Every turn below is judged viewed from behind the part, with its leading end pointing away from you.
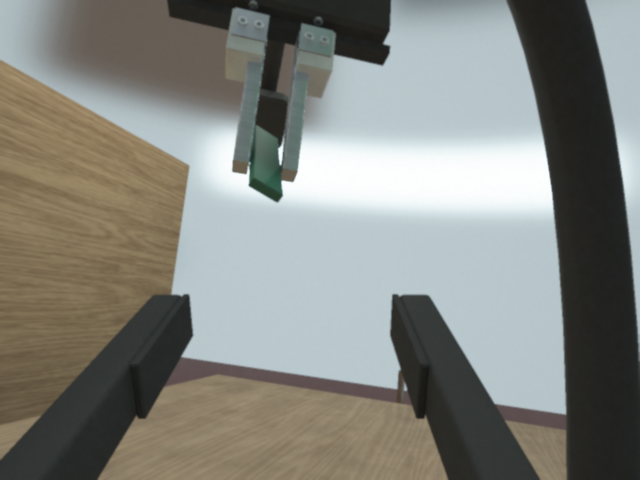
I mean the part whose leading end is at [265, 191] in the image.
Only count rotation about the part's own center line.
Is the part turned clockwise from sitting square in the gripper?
no

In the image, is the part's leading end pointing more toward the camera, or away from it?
toward
